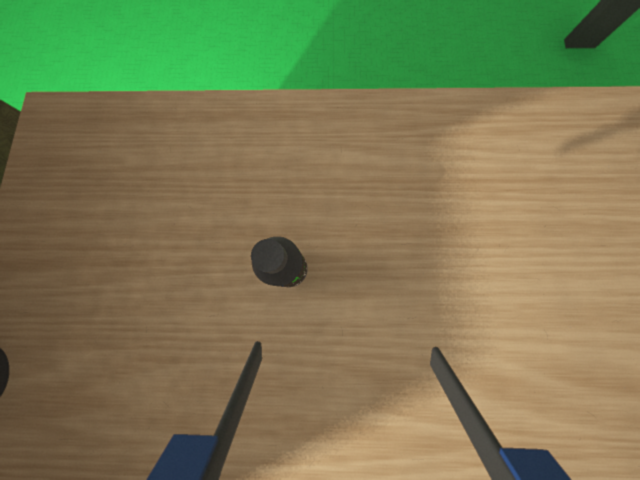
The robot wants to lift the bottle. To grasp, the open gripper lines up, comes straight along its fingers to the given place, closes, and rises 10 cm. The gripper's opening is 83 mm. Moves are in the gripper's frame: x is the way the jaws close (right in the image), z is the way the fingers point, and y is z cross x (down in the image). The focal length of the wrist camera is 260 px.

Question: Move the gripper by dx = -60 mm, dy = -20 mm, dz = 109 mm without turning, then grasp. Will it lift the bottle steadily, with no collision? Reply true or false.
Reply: true

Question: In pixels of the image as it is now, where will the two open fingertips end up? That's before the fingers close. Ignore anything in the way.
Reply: (225, 250) and (317, 251)

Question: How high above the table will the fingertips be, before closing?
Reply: 118 mm
